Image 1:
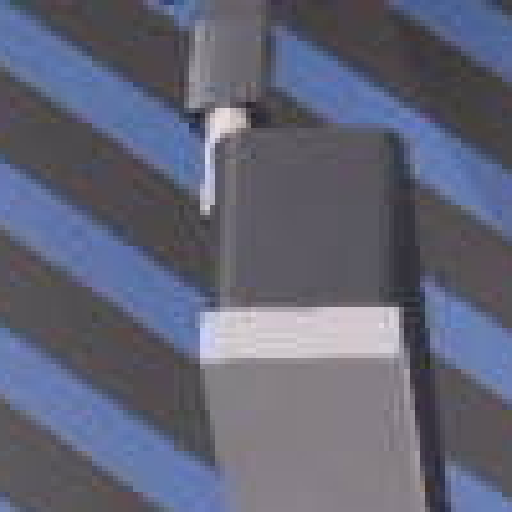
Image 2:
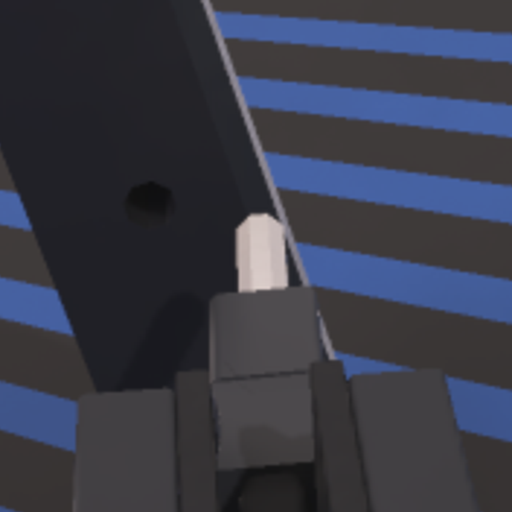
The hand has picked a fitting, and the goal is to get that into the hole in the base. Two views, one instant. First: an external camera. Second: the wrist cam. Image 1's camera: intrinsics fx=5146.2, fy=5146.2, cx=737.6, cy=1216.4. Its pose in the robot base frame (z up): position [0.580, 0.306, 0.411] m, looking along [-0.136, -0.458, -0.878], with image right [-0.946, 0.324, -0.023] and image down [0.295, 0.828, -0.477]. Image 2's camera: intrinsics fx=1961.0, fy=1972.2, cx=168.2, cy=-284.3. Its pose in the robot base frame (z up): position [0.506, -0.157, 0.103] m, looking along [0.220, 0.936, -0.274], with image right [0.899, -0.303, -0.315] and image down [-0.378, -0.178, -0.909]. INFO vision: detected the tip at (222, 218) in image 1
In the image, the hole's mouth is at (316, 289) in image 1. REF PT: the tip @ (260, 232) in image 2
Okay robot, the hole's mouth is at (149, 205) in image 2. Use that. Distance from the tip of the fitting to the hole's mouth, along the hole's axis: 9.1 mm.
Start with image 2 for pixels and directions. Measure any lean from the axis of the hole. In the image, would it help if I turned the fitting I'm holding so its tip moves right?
No

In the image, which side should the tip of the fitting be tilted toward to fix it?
Left

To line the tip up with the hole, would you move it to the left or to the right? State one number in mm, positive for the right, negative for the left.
-9

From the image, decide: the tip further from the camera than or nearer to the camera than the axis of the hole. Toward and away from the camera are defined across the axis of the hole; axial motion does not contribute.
Nearer

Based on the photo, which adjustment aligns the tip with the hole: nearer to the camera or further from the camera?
Further

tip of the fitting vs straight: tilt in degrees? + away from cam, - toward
+2°
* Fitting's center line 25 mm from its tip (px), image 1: (234, 14)
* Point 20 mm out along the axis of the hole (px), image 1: (321, 127)
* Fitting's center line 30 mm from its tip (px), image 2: (272, 468)
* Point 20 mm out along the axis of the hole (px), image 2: (150, 344)
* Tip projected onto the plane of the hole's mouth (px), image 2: (254, 175)
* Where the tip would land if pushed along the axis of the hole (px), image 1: (219, 292)

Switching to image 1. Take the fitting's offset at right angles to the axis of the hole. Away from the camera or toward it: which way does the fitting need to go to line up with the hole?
toward
